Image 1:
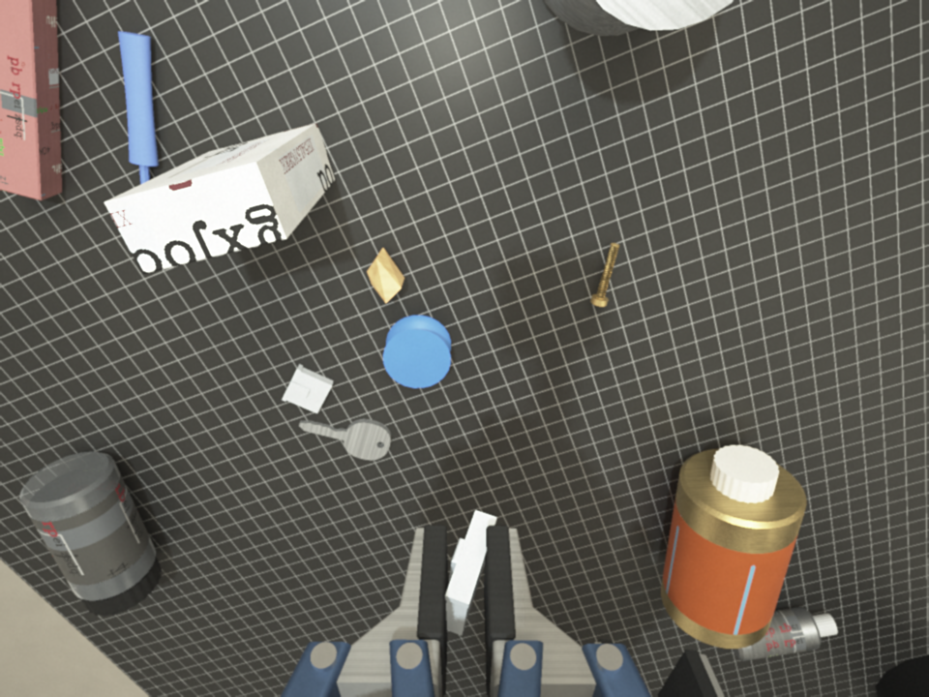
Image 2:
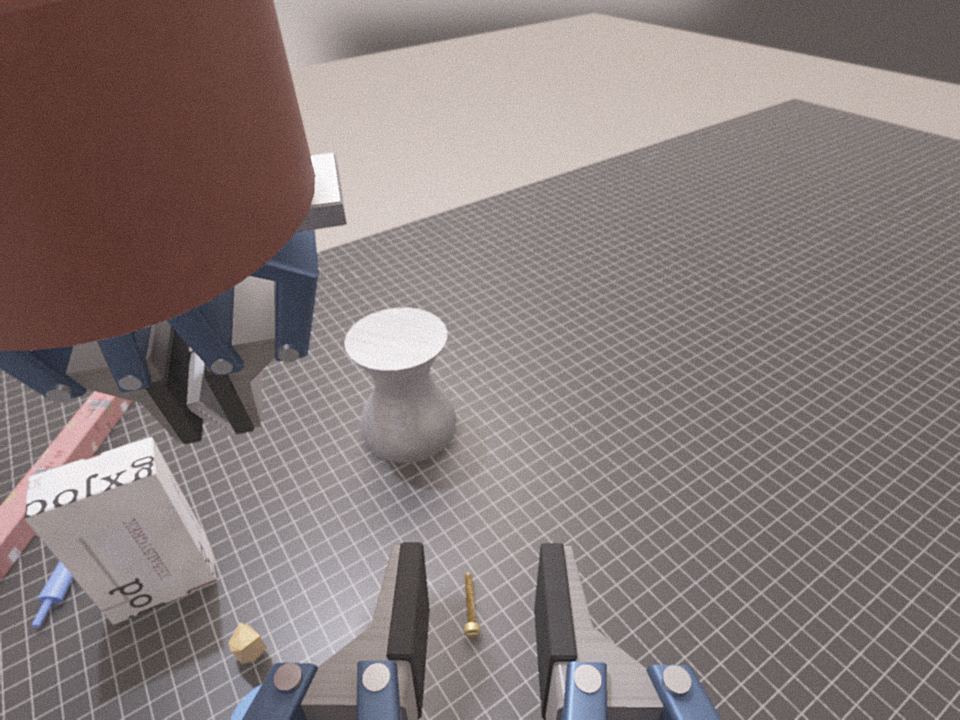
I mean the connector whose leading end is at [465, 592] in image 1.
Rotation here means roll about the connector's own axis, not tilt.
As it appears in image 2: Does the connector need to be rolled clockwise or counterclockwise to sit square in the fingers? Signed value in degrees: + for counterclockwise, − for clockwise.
-18

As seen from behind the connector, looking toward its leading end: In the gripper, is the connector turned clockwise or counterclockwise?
Clockwise

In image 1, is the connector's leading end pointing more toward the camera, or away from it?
Away

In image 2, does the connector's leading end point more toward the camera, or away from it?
Toward
